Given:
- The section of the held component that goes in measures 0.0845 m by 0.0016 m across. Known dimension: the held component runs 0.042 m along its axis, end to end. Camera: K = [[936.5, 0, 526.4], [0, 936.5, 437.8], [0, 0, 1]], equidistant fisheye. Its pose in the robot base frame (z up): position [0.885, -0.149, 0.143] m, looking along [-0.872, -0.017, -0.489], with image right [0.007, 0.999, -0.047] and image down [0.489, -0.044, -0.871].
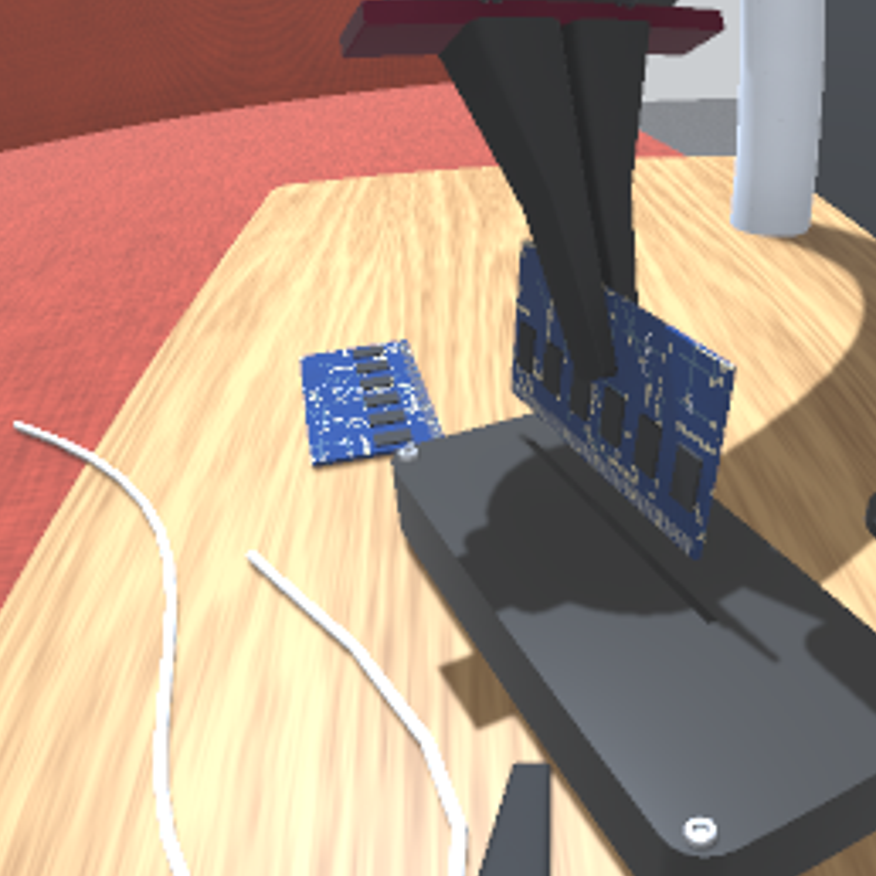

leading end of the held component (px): (592, 463)
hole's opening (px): (608, 518)
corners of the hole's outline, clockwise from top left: (526, 443), (534, 440), (714, 617), (704, 621)
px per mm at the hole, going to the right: 4.3
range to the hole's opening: 21.7 cm
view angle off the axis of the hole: 55.7°
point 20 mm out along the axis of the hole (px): (607, 443)
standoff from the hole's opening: 9.9 mm
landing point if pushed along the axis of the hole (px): (592, 499)
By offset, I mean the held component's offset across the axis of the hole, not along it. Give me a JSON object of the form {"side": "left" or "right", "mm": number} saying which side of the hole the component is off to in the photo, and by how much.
{"side": "left", "mm": 3.6}
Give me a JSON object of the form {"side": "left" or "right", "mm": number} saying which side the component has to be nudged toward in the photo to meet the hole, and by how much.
{"side": "right", "mm": 3.6}
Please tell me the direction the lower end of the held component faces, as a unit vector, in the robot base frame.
[0.03, -0.12, -0.99]
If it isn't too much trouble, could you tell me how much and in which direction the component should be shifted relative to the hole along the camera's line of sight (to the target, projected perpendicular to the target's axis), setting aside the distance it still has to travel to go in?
8.3 mm toward the camera
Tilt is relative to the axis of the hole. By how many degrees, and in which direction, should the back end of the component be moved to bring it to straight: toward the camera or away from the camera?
2.3°, toward the camera
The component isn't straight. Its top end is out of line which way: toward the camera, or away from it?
away
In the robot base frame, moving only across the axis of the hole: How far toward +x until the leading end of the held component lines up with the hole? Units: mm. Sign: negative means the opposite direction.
8.5
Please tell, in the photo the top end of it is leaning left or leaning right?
right
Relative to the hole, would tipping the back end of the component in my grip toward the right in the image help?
No
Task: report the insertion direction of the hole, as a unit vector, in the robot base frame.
[0.00, 0.00, -1.00]
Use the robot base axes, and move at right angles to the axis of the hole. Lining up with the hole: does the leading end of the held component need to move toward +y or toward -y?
+y
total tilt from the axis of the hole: 7.1°
